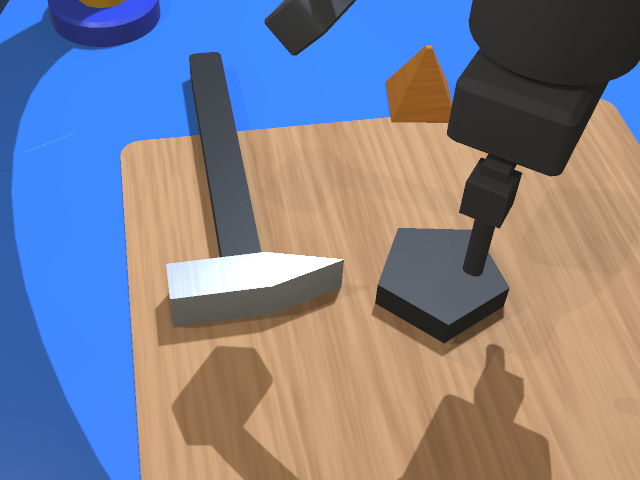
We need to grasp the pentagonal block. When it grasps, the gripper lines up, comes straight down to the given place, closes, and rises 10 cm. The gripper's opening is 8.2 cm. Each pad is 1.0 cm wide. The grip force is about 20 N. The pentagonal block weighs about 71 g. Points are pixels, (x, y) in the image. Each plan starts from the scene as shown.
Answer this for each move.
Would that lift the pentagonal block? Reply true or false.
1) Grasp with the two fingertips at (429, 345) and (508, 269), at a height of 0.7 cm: true
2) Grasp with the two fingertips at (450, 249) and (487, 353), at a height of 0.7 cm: false
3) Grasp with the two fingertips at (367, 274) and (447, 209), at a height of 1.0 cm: false
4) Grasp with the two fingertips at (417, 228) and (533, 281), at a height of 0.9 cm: false
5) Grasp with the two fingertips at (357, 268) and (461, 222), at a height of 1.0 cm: false
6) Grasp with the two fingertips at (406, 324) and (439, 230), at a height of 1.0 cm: true
